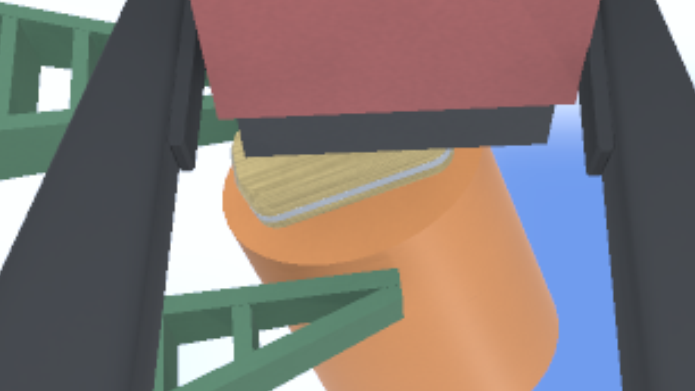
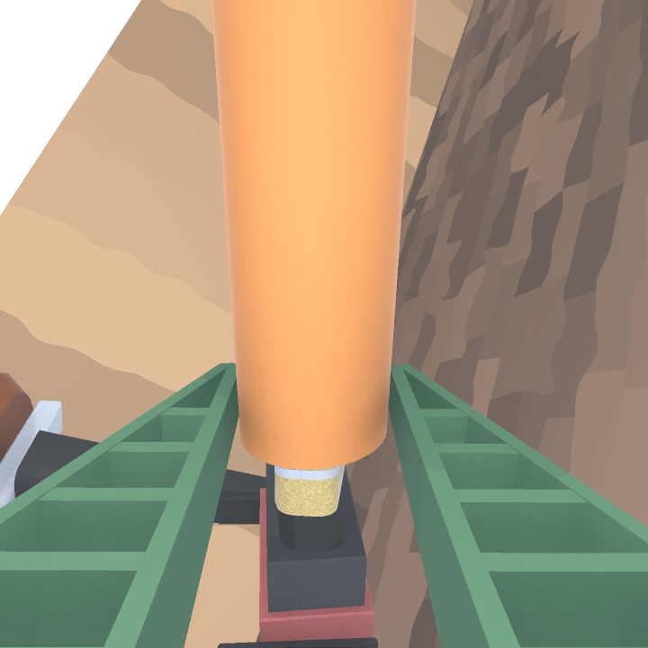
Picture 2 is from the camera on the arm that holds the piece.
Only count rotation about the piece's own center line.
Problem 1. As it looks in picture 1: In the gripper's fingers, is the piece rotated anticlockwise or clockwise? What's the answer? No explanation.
anticlockwise

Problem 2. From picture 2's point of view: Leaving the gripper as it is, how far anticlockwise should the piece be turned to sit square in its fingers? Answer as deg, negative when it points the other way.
7

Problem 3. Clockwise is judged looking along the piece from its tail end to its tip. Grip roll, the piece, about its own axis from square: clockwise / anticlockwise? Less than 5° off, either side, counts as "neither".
clockwise

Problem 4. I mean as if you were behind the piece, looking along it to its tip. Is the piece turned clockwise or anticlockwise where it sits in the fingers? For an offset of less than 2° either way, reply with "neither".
clockwise
